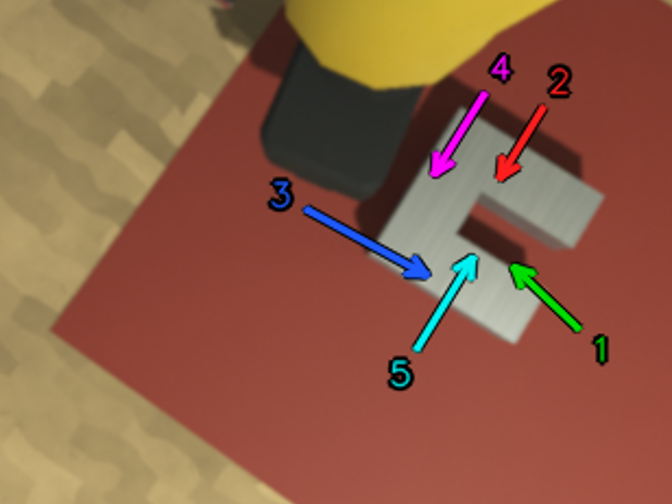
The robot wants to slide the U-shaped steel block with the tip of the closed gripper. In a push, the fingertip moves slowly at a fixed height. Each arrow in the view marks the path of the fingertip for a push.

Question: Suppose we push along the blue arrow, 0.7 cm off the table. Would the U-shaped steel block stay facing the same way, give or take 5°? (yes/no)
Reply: no

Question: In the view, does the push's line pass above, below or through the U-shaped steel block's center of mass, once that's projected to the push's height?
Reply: Below it

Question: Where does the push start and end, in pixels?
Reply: From [307, 209] to [425, 274]
